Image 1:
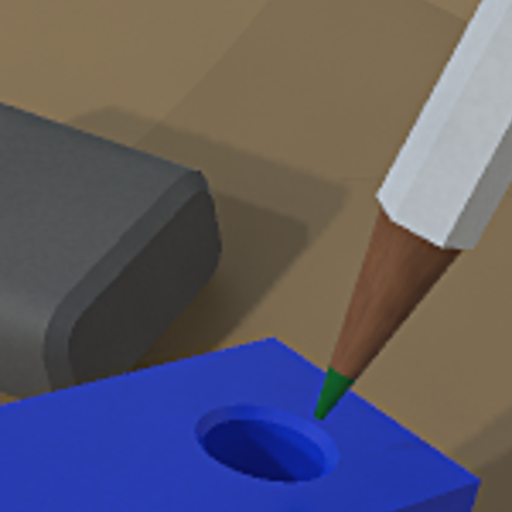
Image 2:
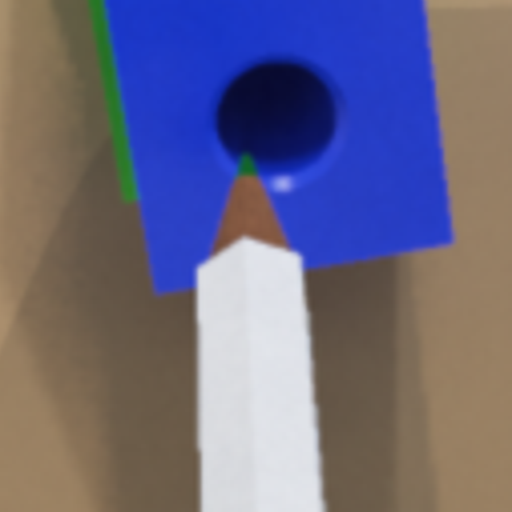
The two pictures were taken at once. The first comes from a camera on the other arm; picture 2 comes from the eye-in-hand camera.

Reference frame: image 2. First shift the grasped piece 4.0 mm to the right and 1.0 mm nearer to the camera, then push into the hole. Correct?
No. Swing the grasped piece's rear end 8 deg to the right and 12 deg nearer to the camera, pivoting on its leading end. Then make that move, and slide it straight in.
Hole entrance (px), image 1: [267, 442]
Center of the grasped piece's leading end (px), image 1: [318, 417]
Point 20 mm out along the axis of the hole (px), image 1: [316, 260]
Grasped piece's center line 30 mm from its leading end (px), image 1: [464, 150]
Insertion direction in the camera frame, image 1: [-0.31, 0.88, 0.36]
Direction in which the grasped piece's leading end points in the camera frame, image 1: [-0.50, 0.84, 0.21]
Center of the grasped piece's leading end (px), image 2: [246, 159]
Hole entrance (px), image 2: [277, 123]
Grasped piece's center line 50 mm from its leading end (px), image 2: [262, 484]
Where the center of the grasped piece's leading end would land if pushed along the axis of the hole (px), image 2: [241, 145]
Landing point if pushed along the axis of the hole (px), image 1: [307, 458]
